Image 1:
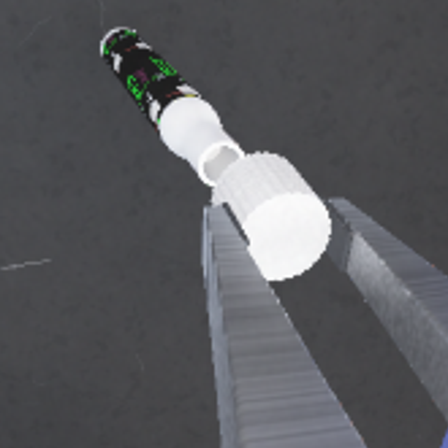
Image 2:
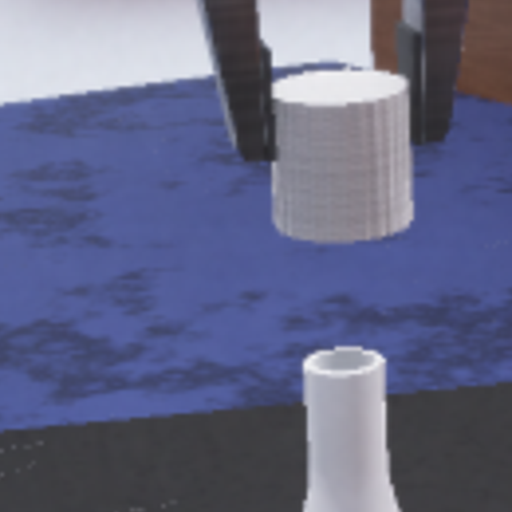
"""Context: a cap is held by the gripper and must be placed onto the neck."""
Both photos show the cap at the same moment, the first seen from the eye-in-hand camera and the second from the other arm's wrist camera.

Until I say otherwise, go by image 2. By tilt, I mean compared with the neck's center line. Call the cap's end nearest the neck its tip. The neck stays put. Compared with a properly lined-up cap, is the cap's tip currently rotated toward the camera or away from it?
The tip is rotated 4° away from the camera.

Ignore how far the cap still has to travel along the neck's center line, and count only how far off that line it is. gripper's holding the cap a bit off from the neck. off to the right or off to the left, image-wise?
to the right

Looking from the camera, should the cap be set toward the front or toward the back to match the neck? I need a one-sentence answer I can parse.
It should be set toward the front.

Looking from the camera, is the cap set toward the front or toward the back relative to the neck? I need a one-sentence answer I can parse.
It is set toward the back.
